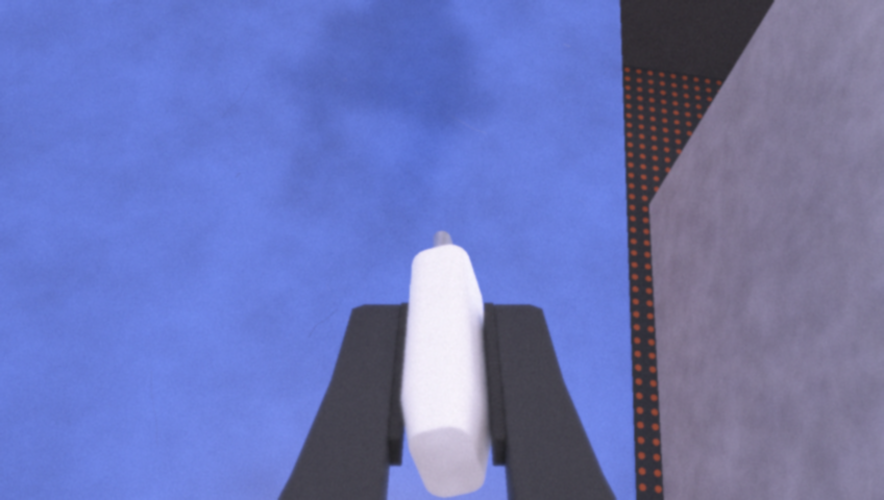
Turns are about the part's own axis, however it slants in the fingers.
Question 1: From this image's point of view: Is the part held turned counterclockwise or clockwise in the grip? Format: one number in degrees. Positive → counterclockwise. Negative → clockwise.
17

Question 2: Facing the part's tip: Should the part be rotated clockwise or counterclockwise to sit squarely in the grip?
Counterclockwise

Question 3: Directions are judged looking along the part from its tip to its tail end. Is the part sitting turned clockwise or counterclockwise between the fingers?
Clockwise
